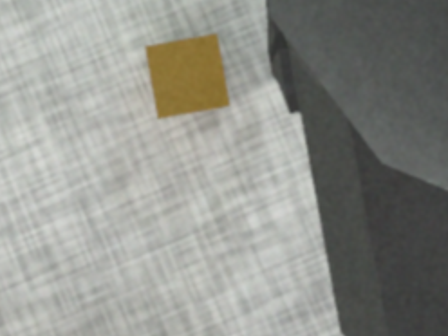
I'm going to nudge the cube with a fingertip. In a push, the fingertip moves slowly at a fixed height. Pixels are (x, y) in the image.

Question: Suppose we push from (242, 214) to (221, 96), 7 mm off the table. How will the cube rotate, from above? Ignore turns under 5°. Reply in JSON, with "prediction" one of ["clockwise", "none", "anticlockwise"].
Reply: {"prediction": "anticlockwise"}
